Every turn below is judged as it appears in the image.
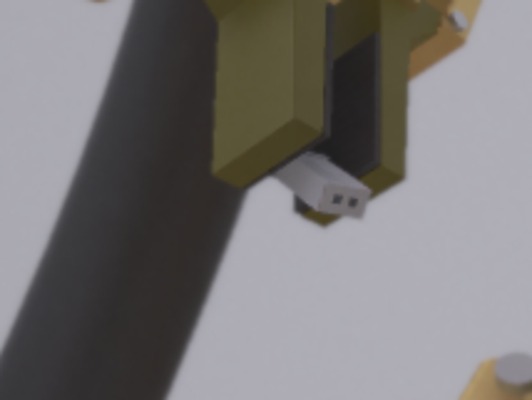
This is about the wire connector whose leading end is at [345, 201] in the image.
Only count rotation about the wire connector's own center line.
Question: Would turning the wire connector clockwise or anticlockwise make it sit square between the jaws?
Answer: clockwise
